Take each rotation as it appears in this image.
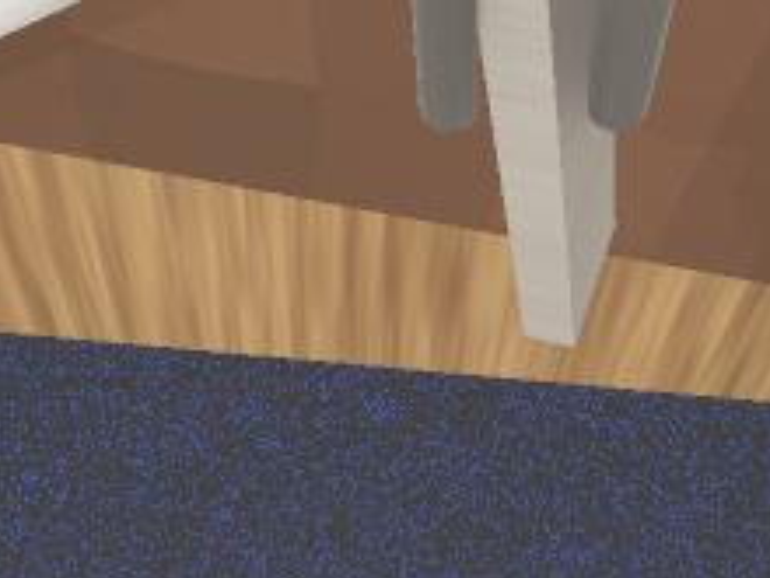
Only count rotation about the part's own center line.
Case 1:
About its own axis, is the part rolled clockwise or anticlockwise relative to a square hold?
clockwise
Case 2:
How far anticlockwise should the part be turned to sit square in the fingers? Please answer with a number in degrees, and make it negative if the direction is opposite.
18
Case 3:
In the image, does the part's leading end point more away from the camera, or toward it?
away
